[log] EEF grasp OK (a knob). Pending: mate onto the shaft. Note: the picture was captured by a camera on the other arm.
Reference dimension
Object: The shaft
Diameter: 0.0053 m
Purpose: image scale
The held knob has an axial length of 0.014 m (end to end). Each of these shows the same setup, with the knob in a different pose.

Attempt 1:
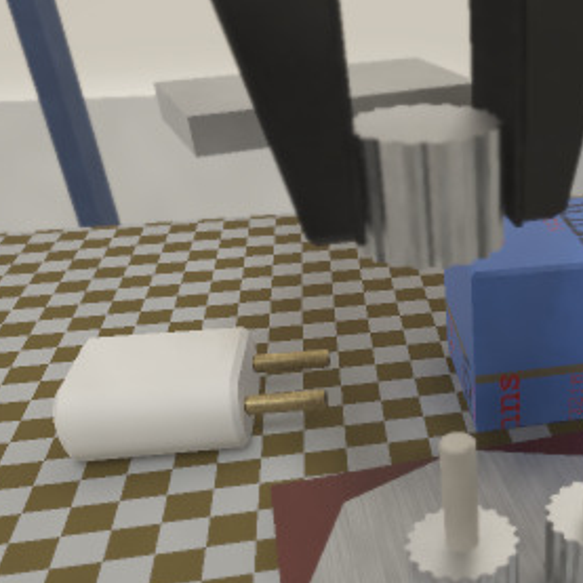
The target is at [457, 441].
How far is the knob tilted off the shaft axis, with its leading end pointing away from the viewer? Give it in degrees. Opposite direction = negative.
0.0

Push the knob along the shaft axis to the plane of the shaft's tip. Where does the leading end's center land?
[444, 441]

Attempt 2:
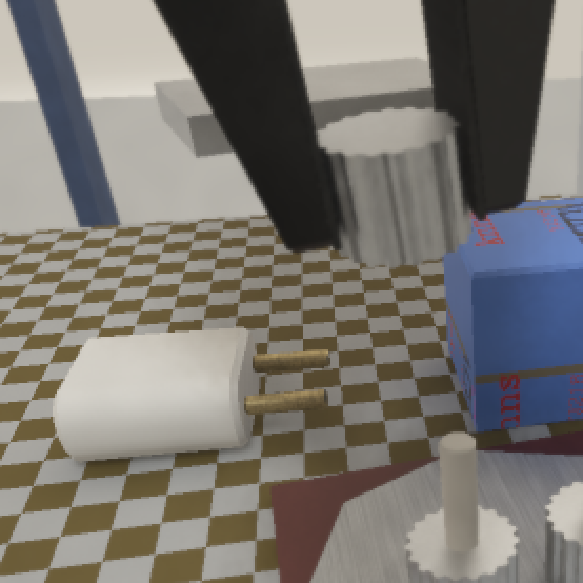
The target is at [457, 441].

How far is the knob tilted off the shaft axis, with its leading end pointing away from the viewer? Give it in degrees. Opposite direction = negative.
2.9

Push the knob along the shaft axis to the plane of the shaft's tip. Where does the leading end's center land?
[419, 412]

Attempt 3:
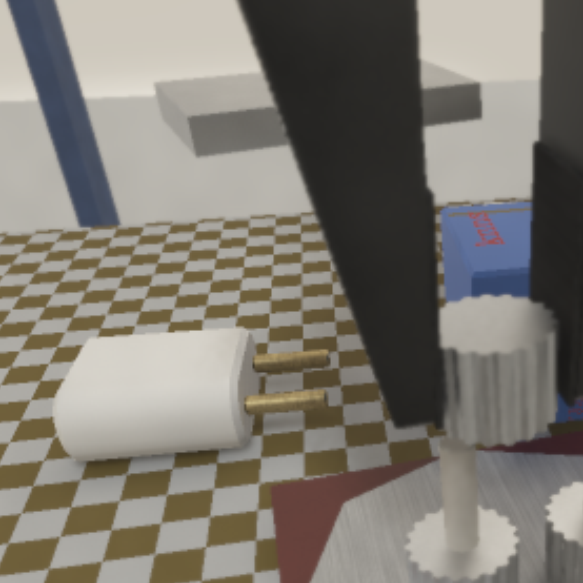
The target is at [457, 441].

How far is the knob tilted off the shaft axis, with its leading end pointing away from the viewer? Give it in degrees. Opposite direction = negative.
-0.3

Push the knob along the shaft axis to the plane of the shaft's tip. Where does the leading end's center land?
[495, 436]
